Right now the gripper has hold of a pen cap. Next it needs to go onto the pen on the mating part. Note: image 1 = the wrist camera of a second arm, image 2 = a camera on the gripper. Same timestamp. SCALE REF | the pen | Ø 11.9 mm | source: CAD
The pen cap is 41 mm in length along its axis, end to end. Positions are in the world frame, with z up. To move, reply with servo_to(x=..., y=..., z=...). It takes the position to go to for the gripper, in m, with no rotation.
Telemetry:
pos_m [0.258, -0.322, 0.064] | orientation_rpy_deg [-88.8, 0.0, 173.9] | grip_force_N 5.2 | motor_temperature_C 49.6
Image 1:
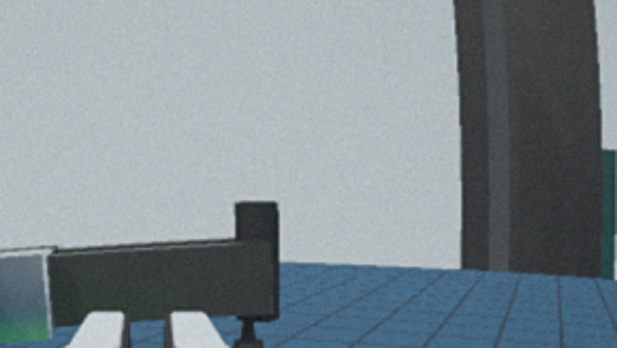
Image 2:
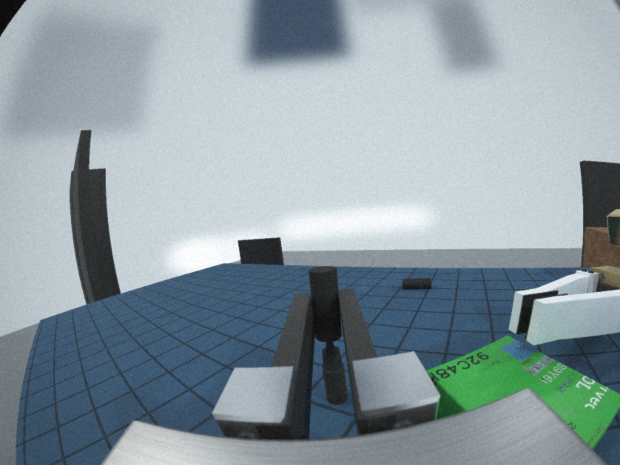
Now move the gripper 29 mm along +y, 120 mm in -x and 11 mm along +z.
servo_to(x=0.138, y=-0.293, z=0.075)
